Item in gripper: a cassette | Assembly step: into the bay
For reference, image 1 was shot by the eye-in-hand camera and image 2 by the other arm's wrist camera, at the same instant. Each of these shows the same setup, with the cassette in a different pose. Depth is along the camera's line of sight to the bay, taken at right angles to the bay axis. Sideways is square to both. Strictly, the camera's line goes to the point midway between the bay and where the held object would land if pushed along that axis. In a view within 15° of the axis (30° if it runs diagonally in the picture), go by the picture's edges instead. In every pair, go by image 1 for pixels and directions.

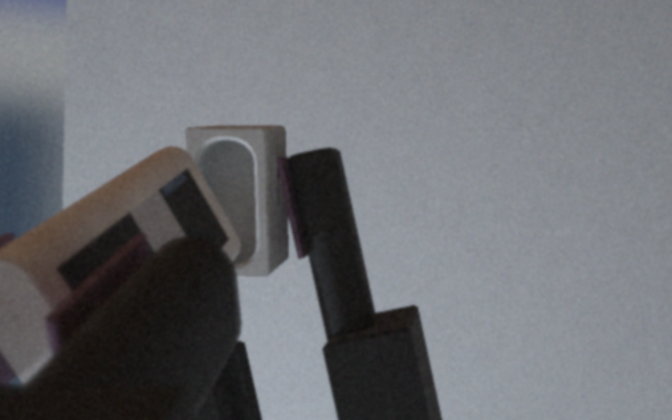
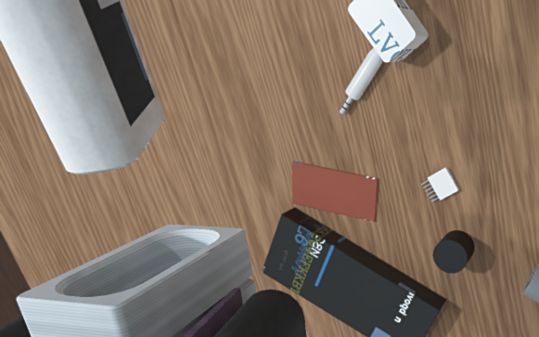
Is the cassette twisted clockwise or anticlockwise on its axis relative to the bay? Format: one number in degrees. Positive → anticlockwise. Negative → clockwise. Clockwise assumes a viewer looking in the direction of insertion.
25
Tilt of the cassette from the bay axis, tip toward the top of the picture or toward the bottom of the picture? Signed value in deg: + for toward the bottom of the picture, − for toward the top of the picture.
-10
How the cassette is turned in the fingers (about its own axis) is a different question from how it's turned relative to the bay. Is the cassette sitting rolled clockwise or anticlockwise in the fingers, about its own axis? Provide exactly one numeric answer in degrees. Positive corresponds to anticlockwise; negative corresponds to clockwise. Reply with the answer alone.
25
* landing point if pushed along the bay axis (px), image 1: (224, 195)
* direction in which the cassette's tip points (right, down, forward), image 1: [0.02, -0.31, 0.95]

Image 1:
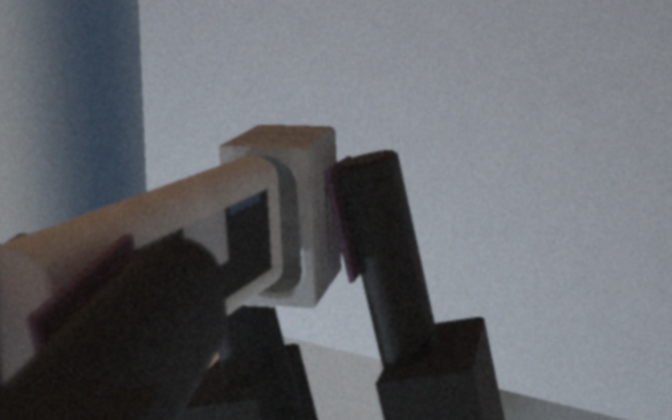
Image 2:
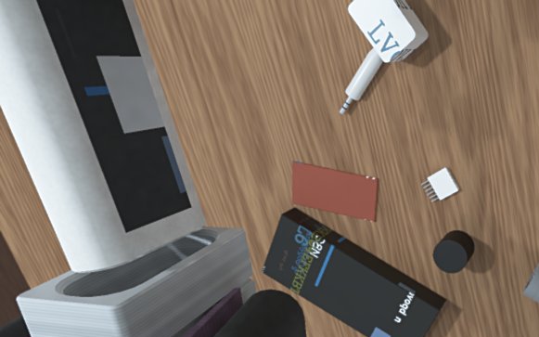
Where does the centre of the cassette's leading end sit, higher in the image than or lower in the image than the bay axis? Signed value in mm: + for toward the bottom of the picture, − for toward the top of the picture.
-2.4
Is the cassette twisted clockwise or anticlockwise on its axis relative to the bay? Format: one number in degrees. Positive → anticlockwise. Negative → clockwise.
0
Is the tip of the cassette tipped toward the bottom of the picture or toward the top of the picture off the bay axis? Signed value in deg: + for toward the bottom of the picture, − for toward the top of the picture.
2
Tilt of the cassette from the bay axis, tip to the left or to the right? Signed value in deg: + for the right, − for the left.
9
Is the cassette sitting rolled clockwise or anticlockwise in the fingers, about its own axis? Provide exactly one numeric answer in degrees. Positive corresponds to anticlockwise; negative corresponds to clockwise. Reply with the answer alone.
-1
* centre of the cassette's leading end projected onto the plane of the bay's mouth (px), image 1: (260, 218)
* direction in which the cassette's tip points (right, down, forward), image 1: [0.28, -0.25, 0.93]
